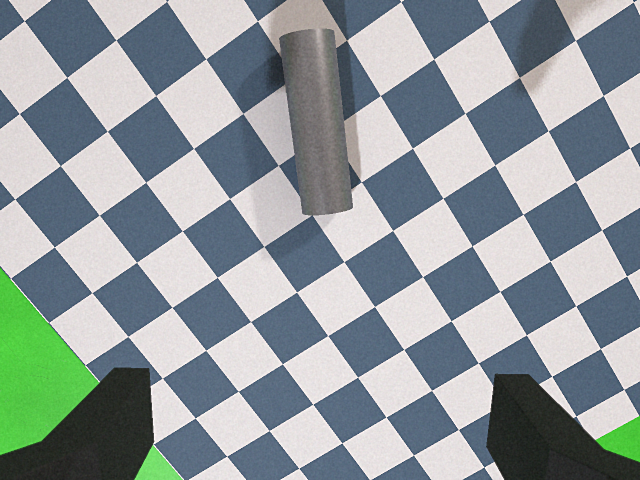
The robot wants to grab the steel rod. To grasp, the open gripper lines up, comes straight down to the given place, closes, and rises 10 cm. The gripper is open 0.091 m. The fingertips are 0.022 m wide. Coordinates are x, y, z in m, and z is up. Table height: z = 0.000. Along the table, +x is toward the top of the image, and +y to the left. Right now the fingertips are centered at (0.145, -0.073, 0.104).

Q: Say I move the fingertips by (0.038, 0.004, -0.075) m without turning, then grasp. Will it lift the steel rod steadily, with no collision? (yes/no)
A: no
